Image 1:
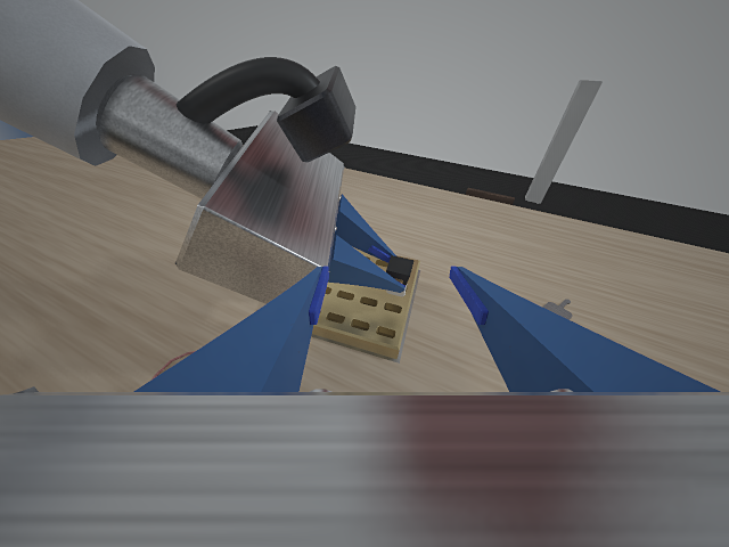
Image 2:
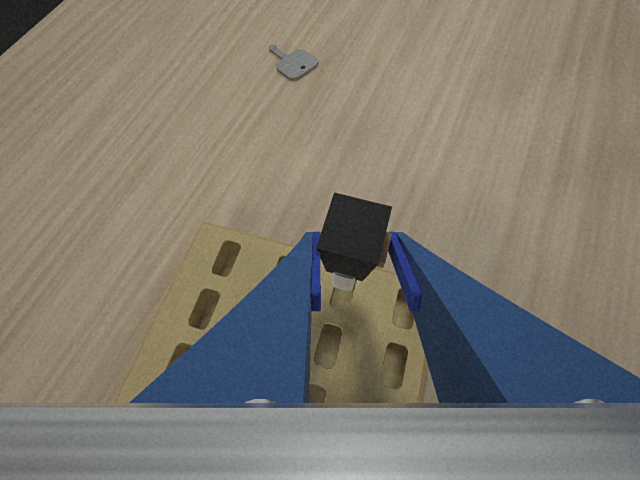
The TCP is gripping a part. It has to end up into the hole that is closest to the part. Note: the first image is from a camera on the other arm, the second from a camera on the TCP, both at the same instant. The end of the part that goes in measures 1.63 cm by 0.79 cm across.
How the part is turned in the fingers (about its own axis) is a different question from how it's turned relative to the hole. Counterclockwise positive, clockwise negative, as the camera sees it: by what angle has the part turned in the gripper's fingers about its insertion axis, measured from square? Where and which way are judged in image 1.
-16°
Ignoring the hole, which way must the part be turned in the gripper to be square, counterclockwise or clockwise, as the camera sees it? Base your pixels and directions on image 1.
It must be turned counterclockwise in the gripper.
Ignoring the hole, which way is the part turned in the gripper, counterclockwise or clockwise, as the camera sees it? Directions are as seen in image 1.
It's turned clockwise in the gripper.
